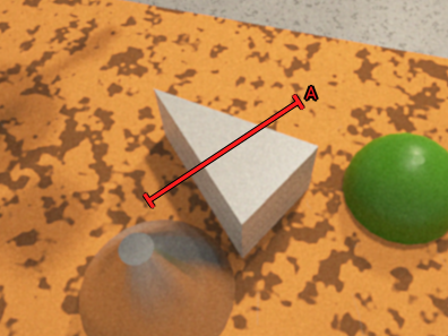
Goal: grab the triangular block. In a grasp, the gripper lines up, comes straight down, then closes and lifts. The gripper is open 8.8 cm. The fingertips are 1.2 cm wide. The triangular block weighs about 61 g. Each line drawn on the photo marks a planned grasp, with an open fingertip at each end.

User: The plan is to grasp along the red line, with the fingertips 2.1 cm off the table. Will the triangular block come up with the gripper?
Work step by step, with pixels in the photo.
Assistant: Open fingertips: [148, 200] and [298, 101]
Way in: clear.
The fingers overlap it by 1.5 cm from their tips.
Width at the pads: 2.8 cm
Once gripped, the pads press on it about 20° from head-on.
Weight: about 61 g
Center of mass: [236, 171], 1.0 cm horizontally from the middle of where it's gripped
The pads can hold that.
Answer: Yes
